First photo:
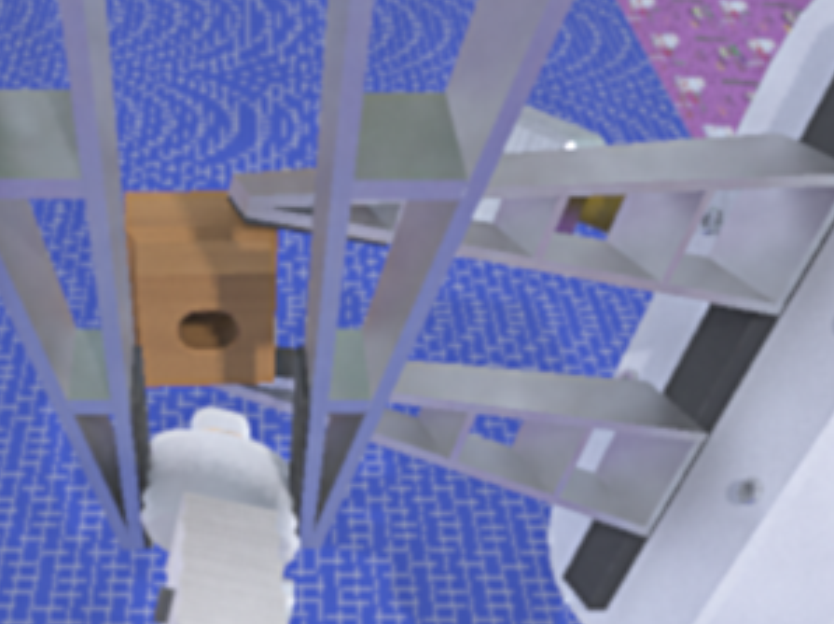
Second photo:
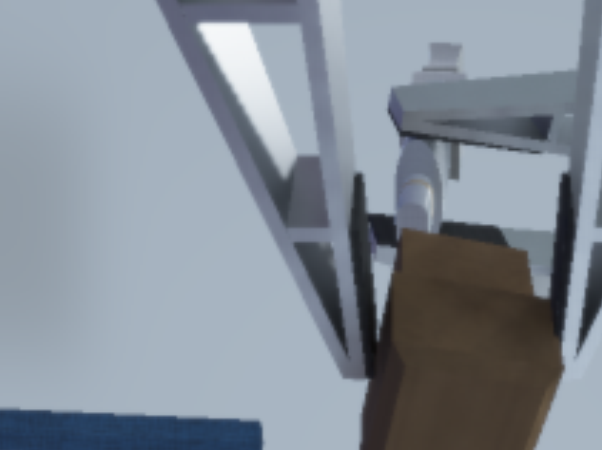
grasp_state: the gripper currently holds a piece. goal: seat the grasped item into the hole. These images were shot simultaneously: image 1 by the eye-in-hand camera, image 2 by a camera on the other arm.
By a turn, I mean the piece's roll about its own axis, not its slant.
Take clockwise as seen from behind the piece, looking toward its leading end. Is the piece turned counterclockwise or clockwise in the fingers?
Clockwise

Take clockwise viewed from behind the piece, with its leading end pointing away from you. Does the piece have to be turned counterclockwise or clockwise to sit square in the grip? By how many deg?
Counterclockwise, 13 deg
